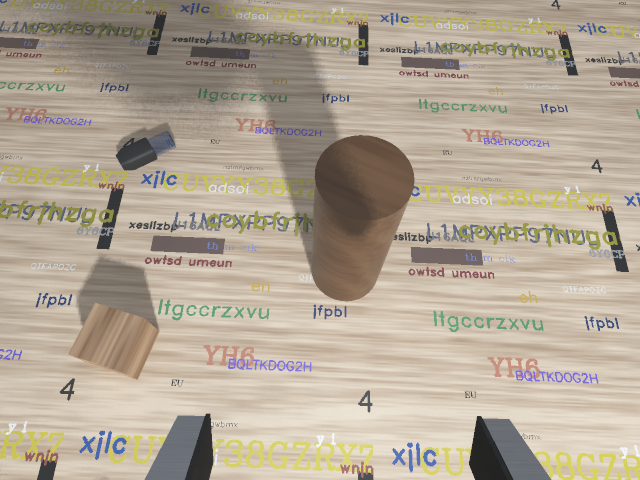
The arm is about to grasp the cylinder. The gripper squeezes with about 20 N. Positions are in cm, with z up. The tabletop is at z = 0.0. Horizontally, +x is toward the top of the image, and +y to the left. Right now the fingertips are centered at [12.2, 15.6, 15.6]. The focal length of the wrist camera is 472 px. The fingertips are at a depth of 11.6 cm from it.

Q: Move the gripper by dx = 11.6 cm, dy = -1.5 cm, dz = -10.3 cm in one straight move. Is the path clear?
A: Yes.
